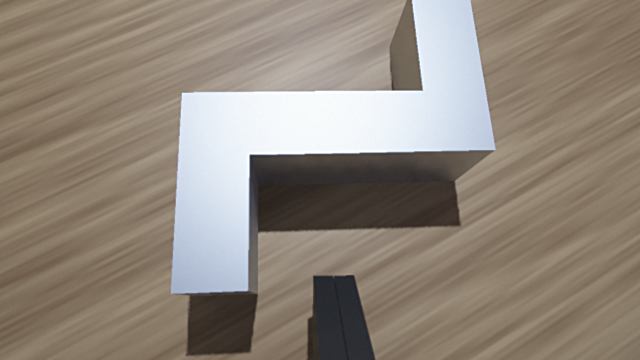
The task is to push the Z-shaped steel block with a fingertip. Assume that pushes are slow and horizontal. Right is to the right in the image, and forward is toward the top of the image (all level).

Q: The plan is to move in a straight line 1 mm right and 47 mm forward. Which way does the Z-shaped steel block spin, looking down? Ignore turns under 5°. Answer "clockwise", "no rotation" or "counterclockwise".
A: no rotation

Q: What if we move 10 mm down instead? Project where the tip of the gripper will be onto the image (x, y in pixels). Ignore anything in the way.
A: (329, 302)
